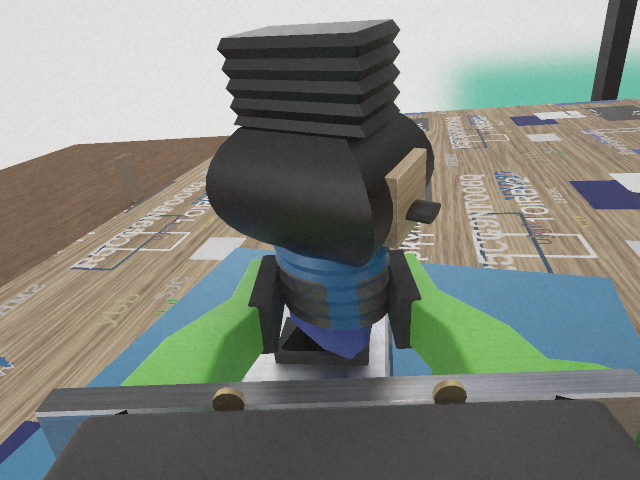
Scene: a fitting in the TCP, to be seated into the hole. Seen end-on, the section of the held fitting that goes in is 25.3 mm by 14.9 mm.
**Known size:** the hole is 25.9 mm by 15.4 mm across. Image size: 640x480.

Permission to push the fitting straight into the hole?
No. Tilt the fitting's rear end 6° to the far side, pivoting on its tip. Turn it 24° counterclockwise, as seen from its rear end. Shift the fitting 5.0 mm left and 7.6 mm to the far side. Then push it straight in.

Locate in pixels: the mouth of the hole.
x=324, y=335

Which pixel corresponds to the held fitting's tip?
x=341, y=347

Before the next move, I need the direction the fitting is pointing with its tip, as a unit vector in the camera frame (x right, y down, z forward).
[0.10, 0.83, 0.54]

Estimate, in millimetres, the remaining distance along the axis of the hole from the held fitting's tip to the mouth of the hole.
0.7 mm

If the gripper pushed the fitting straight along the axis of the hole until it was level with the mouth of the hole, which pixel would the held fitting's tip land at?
x=341, y=348
